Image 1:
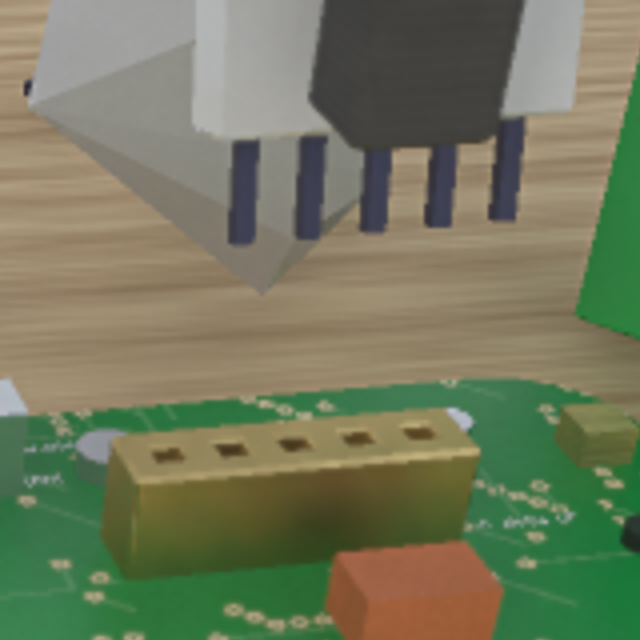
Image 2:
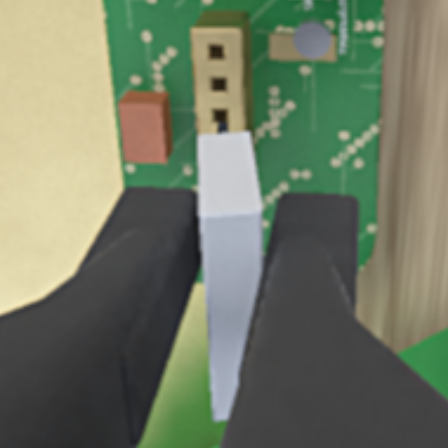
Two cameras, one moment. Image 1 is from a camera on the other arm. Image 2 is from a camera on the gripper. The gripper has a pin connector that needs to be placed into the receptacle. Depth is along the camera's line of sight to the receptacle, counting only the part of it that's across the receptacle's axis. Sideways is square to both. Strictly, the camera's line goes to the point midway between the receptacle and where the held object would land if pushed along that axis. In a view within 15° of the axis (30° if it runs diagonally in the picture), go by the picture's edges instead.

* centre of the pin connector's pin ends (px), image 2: x=226, y=196
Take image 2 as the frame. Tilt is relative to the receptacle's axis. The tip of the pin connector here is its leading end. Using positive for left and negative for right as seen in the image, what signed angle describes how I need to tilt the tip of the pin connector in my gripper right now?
-11°
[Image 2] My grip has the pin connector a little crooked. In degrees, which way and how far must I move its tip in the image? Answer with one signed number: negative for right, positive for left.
-11°
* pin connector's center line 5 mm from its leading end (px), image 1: x=377, y=161
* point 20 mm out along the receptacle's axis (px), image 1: x=339, y=188
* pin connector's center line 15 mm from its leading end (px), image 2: x=231, y=260
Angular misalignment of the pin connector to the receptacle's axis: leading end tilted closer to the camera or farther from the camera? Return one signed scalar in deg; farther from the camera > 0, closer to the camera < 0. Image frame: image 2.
5
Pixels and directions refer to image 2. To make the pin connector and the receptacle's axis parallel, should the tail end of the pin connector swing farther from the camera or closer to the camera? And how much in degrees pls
5° farther
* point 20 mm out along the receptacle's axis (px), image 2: x=190, y=183
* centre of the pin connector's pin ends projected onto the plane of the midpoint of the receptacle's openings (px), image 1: x=338, y=415
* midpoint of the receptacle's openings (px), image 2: x=220, y=117
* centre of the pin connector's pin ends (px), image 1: x=372, y=231
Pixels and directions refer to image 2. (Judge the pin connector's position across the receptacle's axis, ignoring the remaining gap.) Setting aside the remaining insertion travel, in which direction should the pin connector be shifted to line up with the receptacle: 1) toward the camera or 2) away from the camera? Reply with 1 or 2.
1
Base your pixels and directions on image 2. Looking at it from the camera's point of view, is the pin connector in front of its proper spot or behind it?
behind
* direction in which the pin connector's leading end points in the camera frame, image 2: [-0.13, -0.38, 0.91]
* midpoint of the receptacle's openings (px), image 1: x=296, y=441
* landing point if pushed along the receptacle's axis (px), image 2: x=243, y=145
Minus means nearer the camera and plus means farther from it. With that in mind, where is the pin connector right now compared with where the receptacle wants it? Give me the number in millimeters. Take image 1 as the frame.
+5.1 mm
